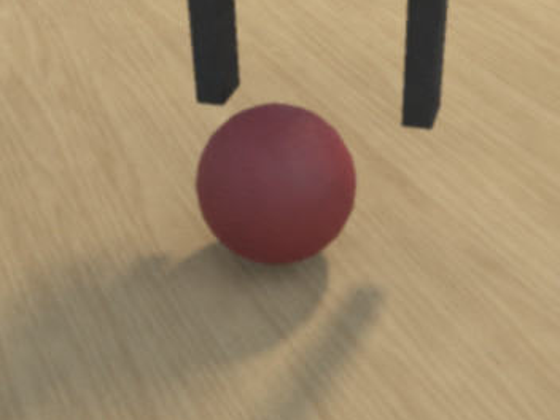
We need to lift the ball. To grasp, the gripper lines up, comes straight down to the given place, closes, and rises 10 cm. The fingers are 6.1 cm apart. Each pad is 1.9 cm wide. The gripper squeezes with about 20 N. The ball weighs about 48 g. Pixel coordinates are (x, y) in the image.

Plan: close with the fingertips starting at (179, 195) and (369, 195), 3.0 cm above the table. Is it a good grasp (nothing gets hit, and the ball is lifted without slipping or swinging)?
Yes.
